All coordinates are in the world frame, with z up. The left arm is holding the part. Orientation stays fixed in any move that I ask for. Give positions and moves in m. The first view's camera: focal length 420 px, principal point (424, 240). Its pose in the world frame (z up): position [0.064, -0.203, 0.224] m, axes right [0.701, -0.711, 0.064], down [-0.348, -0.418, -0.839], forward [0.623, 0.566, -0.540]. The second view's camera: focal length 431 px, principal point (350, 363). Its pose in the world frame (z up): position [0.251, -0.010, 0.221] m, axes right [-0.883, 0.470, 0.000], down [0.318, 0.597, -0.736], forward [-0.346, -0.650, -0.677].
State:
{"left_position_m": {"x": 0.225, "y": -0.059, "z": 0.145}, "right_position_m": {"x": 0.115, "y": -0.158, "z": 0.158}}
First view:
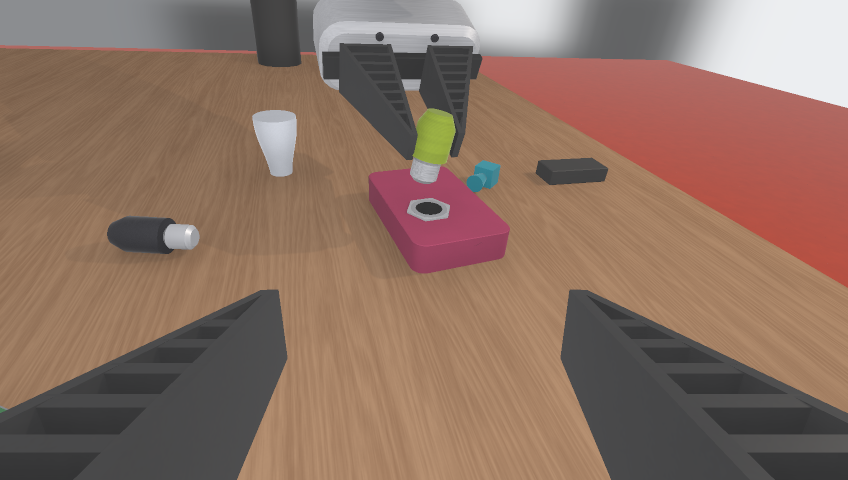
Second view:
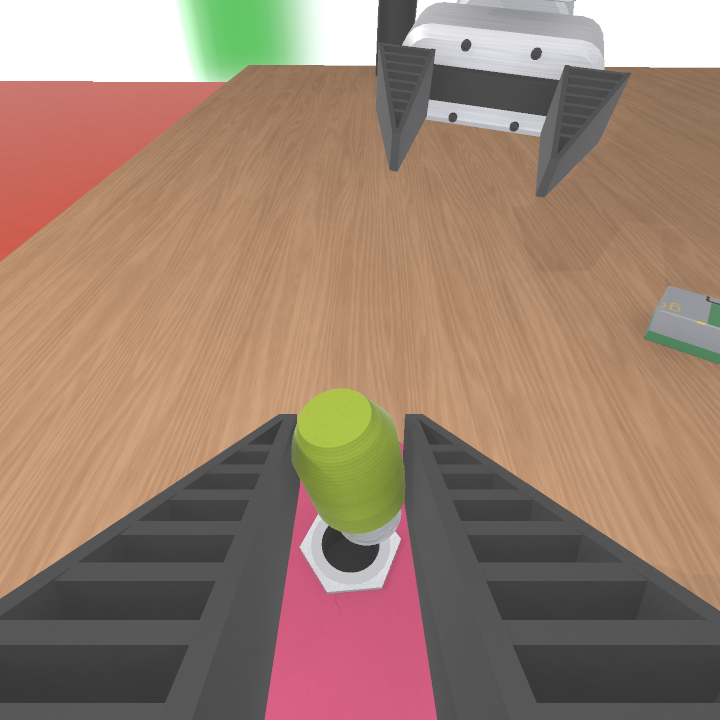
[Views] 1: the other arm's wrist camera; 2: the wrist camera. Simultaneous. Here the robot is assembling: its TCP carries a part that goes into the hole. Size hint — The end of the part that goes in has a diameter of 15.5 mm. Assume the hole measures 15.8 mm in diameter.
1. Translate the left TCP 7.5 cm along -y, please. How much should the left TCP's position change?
{"x": 0.000, "y": -0.075, "z": 0.000}
